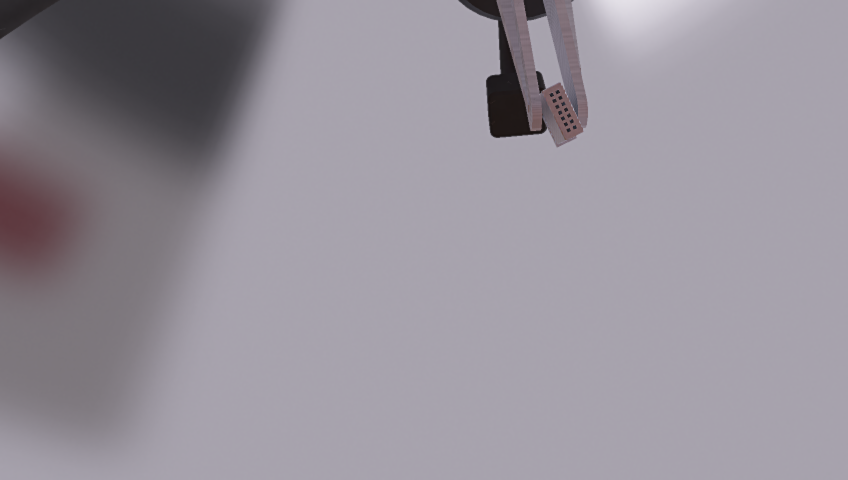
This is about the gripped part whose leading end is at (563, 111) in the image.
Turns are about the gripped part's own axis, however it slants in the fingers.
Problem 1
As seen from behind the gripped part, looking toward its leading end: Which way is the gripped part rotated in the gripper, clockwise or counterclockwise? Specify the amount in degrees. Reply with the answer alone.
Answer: 23° clockwise
